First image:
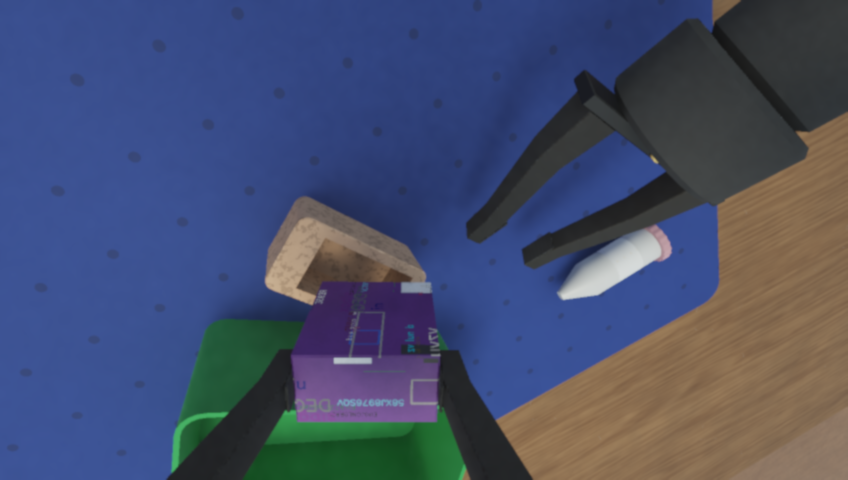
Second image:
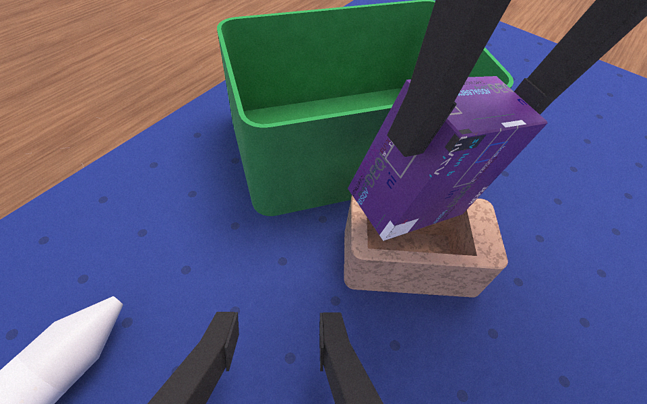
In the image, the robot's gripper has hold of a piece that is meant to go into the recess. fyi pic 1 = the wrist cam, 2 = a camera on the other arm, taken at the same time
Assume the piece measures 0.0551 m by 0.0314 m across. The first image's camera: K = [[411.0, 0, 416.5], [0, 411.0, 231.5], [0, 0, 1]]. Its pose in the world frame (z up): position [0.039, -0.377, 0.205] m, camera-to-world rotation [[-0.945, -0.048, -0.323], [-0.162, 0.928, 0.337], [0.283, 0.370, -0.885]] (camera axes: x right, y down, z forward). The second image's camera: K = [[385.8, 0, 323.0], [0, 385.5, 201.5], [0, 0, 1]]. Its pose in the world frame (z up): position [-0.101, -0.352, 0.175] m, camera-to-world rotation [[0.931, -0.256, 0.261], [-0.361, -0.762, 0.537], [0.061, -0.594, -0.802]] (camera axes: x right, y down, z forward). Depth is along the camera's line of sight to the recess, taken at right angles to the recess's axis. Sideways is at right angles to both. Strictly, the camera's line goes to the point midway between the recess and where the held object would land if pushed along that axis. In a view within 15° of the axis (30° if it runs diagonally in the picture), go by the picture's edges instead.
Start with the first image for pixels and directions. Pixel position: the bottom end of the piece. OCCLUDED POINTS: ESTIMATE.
(377, 308)
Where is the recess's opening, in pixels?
(356, 282)
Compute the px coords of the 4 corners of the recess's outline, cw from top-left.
(325, 237), (413, 277), (384, 322), (295, 288)
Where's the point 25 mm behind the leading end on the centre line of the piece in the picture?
(373, 335)
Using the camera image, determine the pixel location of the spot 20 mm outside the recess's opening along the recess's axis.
(362, 301)
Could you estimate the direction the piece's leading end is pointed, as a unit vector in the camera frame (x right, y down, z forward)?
[-0.03, -0.33, 0.94]
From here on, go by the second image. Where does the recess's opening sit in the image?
(419, 225)
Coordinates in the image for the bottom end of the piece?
(406, 202)
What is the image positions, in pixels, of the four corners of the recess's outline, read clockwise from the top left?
(366, 198), (465, 205), (477, 256), (367, 248)
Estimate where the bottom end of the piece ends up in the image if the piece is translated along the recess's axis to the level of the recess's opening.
(399, 221)
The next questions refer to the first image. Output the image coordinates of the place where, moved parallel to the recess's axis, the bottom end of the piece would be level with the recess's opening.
(371, 292)
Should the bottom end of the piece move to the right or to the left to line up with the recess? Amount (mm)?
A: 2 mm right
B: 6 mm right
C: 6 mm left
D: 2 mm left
C
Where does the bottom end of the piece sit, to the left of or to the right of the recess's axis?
Right
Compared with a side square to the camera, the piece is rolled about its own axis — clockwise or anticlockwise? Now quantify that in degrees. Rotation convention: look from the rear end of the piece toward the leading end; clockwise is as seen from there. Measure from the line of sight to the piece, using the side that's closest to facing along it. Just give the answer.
7 degrees anticlockwise
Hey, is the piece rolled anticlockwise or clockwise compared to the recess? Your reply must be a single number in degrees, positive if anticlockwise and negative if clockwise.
31
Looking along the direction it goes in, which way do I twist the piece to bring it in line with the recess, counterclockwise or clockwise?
Twist it 31° clockwise.
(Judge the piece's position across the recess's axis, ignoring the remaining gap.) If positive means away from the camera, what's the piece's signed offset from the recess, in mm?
+9 mm
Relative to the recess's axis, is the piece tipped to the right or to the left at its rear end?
Left
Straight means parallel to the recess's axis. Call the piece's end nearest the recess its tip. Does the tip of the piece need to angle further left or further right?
Further left
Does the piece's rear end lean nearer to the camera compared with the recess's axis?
Yes
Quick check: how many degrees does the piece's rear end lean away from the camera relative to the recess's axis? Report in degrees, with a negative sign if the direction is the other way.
-7
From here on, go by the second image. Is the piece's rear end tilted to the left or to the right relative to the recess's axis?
Right
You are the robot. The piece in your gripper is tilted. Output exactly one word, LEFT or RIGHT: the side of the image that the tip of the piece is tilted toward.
LEFT
